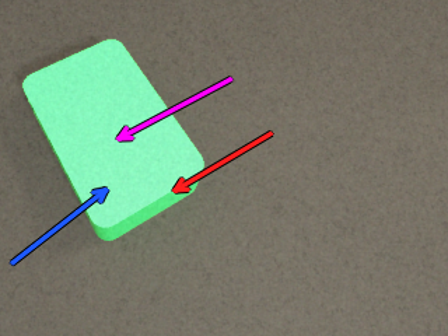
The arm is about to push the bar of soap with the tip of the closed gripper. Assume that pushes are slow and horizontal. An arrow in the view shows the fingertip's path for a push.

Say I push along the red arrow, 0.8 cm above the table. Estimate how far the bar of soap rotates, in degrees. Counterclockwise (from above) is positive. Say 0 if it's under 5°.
-19
